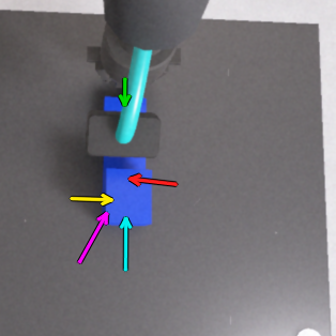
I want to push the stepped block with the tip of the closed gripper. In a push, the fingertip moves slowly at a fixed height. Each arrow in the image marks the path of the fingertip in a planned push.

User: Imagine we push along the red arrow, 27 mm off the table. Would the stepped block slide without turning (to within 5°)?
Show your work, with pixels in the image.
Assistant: The push goes from [175, 184] to [130, 178].
In the image, it goes mostly left.
The center of mass is at [125, 180].
The push's line passes through the center of mass.
Pushing left, through the center of mass, slides it with almost no turn.
Answer: Yes.
